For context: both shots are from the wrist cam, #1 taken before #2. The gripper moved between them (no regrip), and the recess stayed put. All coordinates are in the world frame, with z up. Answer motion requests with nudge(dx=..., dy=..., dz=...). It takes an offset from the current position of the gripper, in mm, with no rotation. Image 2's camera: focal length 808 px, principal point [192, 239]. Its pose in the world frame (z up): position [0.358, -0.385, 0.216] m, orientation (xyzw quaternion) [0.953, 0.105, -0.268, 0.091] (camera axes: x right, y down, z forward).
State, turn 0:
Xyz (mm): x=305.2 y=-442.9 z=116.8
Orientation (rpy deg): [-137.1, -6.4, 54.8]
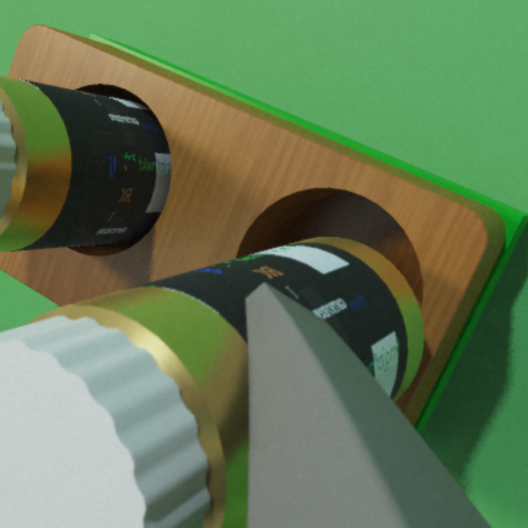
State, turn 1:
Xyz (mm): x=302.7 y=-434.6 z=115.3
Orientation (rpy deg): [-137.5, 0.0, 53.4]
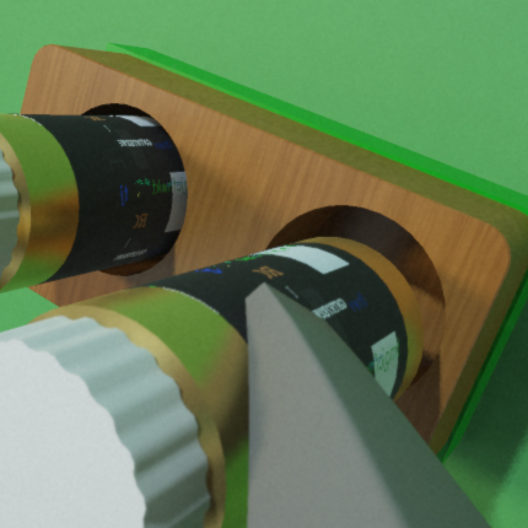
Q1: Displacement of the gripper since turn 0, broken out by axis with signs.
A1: x=-2.5 y=8.3 z=-1.5
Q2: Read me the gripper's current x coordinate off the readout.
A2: 302.7
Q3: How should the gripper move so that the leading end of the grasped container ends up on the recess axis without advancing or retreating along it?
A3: nudge(dx=-2.7, dy=1.6, dz=0.0)
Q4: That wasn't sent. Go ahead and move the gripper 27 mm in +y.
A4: nudge(dx=0.0, dy=27.0, dz=0.0)
